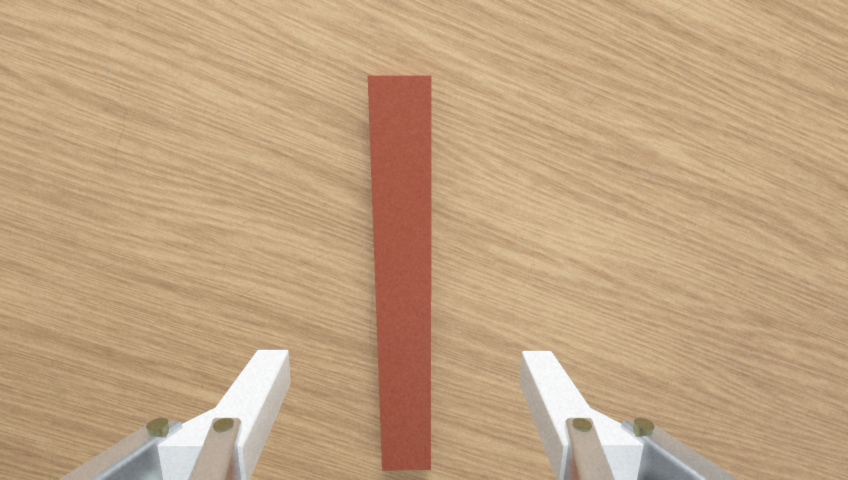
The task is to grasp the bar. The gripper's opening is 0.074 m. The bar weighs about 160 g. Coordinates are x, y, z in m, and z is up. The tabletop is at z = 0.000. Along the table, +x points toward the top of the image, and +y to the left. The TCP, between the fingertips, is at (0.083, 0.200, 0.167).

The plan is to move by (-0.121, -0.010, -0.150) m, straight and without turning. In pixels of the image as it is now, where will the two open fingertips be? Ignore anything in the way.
(370, 401) and (475, 401)

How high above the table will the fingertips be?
0.017 m

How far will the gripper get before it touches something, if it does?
All the way

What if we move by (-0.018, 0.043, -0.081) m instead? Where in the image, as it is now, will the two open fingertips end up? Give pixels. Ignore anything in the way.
(245, 310) and (395, 311)

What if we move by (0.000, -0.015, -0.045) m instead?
(352, 307) and (531, 308)

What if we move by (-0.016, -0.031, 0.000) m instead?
(386, 408) and (607, 409)

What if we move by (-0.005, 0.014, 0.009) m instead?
(237, 399) and (481, 399)

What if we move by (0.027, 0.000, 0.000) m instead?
(282, 288) and (525, 290)

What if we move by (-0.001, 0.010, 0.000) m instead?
(258, 371) and (489, 372)
